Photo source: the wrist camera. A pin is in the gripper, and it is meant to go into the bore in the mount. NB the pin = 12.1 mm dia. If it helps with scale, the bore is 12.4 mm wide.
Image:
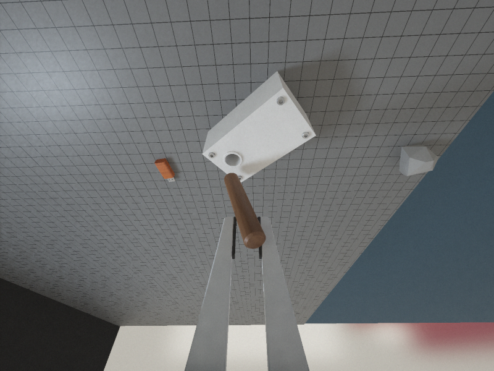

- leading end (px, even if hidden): (231, 178)
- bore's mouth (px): (232, 160)
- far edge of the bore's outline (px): (232, 166)
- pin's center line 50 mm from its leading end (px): (245, 215)
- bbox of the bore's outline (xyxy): [225, 153, 240, 166]
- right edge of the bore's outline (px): (240, 160)
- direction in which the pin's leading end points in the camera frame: [-0.25, -0.49, 0.84]
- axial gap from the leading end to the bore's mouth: 7.0 mm
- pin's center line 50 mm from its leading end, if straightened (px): (226, 231)
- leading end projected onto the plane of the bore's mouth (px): (231, 172)
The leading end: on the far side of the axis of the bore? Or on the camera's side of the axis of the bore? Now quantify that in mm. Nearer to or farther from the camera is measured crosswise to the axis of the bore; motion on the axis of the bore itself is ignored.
far side, 13.8 mm
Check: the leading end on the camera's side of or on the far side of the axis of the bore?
far side
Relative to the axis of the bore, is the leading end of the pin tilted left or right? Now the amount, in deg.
left, 12.4°
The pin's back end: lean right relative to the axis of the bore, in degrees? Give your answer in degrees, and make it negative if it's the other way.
12.4
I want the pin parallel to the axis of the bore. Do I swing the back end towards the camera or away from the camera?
away
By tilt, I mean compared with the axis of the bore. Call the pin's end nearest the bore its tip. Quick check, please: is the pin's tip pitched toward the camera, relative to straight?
No
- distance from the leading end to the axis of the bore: 13.8 mm
